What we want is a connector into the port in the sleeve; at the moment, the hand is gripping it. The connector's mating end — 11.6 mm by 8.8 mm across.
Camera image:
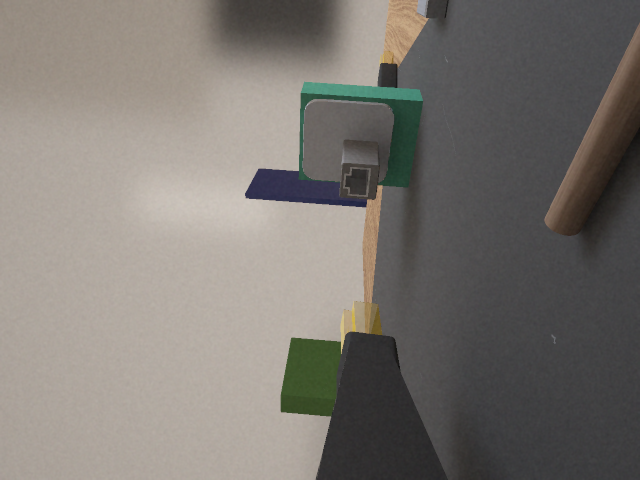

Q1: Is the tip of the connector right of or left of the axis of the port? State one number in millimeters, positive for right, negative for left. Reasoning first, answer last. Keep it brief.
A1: Tip at [362, 318], port at [359, 182]
Gap along the axis ≈ 85.4 mm
Pushed straight in, it lands at [361, 175]
Its miss has a component of 2.3 px right
Scale that way ≈ 2.38 px/mm
Offset = 2.3 / 2.38 = 1.0 mm
So: 1.0
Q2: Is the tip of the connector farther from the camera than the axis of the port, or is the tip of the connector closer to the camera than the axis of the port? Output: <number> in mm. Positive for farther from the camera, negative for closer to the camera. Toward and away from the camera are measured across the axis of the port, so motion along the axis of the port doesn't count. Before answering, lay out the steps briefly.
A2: Tip at [362, 318], port at [359, 182]
Gap along the axis ≈ 85.4 mm
Pushed straight in, it lands at [361, 175]
Its miss has a component of 6.8 px closer to the camera
Scale that way ≈ 2.12 px/mm
Offset = 6.8 / 2.12 = 3.2 mm
So: -3.2
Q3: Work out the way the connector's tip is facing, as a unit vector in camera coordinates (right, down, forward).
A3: [0.03, -0.49, 0.87]
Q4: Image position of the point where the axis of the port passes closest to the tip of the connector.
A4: [358, 327]
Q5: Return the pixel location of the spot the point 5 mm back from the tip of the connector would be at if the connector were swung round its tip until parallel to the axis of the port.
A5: [362, 332]
